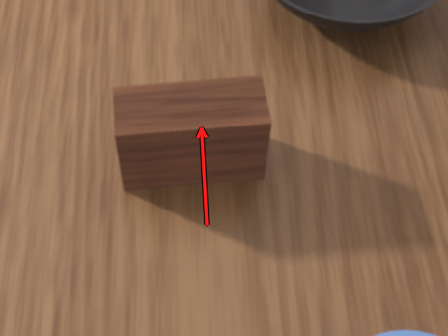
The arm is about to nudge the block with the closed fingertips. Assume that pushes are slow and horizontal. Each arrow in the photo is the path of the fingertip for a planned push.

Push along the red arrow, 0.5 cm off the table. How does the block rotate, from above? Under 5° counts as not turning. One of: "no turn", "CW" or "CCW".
CCW
